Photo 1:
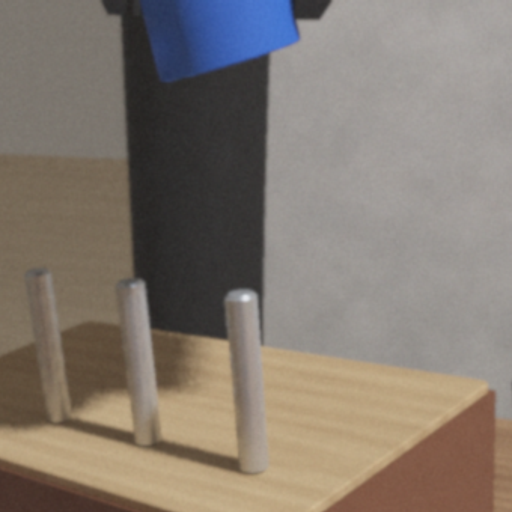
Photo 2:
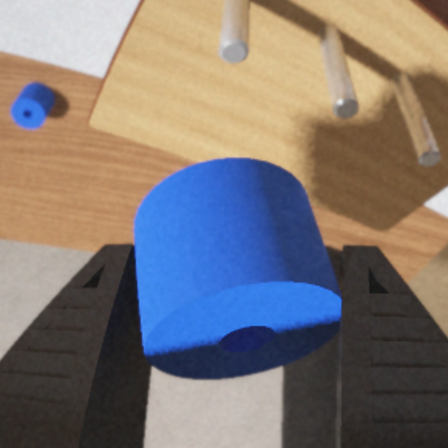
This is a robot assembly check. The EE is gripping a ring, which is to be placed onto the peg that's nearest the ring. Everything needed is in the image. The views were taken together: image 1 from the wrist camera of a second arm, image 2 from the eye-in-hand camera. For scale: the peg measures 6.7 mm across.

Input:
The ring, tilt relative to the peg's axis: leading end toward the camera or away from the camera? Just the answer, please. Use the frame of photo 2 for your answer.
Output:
away
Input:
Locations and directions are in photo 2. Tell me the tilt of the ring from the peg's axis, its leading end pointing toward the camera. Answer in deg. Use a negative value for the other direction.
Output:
-2.0
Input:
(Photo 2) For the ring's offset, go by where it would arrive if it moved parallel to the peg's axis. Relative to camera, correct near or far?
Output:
Near
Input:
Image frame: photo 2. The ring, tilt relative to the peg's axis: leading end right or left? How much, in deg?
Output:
8.9° left
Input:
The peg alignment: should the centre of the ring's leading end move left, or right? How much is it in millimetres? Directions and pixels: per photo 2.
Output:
1.0 mm right
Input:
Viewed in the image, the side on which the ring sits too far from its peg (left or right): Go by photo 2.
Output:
Left
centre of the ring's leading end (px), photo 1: (230, 60)
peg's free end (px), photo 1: (240, 293)
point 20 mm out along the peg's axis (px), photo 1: (232, 197)
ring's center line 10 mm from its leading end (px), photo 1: (217, 7)
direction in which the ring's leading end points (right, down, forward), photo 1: [0.28, 0.89, 0.36]
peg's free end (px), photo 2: (233, 53)
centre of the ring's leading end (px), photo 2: (222, 222)
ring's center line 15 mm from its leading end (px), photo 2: (239, 303)
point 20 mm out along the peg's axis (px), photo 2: (231, 107)
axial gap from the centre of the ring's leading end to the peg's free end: 45.8 mm
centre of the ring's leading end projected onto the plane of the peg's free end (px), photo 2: (228, 63)
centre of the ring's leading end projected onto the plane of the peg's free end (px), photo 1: (247, 289)
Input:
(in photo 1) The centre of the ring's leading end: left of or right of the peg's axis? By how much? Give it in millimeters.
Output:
1.5 mm right
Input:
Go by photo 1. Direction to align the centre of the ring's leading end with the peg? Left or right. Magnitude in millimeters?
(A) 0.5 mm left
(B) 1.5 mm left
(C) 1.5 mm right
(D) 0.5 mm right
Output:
B
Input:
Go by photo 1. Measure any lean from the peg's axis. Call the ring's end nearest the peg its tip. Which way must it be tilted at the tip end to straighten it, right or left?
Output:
left
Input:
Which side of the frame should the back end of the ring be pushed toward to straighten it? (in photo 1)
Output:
Right
